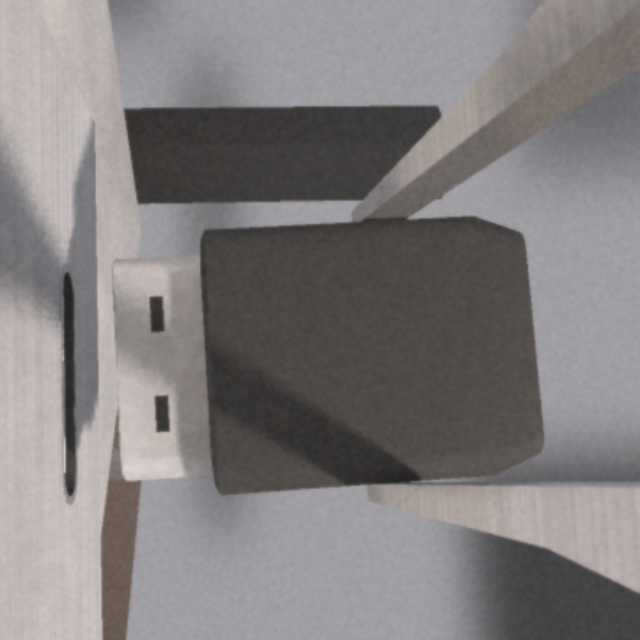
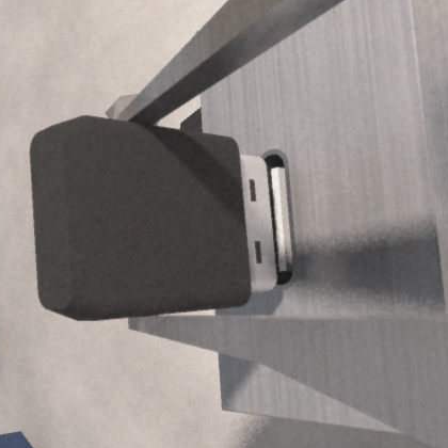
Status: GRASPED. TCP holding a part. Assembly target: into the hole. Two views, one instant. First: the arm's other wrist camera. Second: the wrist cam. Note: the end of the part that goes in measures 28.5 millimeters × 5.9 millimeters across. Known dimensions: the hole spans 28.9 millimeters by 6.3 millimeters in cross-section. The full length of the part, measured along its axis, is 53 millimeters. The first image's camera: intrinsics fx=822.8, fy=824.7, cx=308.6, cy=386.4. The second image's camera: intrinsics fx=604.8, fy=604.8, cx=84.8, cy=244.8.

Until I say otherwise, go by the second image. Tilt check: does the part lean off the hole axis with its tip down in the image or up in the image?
up
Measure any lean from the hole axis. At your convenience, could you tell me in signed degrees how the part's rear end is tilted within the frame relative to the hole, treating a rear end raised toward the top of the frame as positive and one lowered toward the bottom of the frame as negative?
-1.9°
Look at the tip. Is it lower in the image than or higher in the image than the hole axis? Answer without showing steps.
lower
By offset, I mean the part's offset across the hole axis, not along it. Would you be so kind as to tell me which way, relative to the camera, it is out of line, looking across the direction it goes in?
Toward the camera
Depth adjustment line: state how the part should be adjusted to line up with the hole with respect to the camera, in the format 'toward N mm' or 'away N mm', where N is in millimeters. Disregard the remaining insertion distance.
away 1.2 mm
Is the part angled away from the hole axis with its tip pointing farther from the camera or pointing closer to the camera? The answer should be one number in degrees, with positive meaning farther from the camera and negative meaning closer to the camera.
0.4
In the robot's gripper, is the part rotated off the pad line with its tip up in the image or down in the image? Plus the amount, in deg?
1.1° up
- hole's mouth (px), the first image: [69, 383]
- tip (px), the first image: [119, 369]
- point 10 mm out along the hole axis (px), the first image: [147, 380]
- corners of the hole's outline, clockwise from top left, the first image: [62, 268], [73, 279], [75, 493], [64, 495]
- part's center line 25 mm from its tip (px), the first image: [314, 357]
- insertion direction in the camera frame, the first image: [-1.00, 0.03, -0.06]
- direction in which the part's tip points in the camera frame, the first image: [-1.00, 0.06, -0.06]
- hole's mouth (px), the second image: [276, 218]
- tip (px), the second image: [260, 223]
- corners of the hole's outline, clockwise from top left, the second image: [259, 158], [283, 152], [294, 282], [269, 284]
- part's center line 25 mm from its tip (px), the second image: [174, 221]
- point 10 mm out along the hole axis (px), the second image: [246, 216]
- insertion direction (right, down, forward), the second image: [0.81, 0.03, 0.58]
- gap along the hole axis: 6.6 mm
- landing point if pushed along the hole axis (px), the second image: [280, 225]
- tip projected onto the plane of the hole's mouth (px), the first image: [67, 370]
